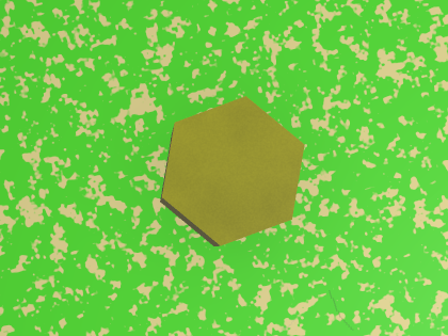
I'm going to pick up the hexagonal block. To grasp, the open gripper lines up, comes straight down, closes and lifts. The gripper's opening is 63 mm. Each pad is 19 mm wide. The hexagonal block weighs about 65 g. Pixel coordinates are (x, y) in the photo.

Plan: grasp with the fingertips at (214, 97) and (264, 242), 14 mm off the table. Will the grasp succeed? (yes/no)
yes
